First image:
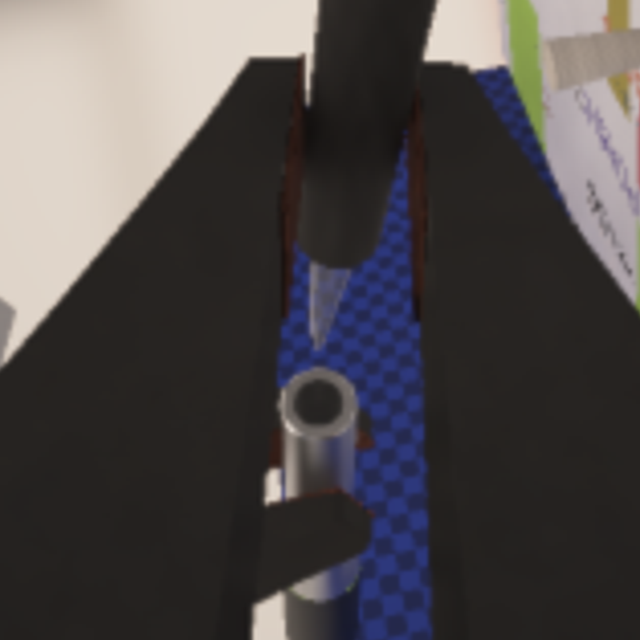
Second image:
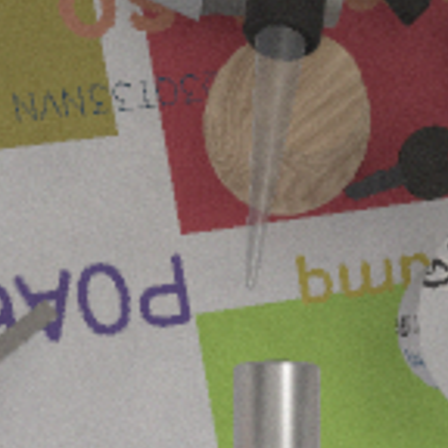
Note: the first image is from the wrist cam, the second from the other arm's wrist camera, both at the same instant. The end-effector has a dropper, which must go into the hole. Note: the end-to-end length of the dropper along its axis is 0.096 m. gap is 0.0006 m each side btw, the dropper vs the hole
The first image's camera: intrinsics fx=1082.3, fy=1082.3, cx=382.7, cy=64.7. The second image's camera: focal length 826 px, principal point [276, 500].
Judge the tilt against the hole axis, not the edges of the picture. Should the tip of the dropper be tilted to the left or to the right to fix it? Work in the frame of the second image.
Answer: The tip should be tilted to the right.
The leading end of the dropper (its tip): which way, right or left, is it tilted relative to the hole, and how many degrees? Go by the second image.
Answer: Left, 7°
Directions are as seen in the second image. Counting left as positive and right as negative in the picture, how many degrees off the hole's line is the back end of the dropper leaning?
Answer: -7°
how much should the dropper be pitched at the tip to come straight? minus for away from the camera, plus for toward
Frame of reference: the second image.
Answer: -5°
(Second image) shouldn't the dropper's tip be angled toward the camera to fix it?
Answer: no
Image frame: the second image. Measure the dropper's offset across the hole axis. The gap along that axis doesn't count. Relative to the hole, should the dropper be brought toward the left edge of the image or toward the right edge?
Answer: It should be brought toward the right edge.
